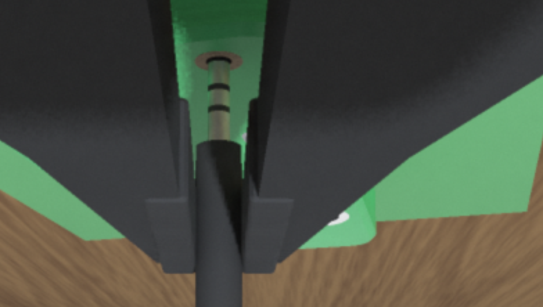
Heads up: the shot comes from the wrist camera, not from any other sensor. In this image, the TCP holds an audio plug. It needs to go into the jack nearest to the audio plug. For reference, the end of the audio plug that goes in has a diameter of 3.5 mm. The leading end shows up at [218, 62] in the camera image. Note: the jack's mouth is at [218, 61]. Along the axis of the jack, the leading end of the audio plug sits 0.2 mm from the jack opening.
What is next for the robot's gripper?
It's lined up and straight, so slide it straight in.
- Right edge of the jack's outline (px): [232, 61]
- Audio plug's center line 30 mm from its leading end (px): [218, 247]
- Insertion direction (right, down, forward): [0.00, -0.99, 0.16]
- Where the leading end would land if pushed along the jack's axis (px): [218, 61]
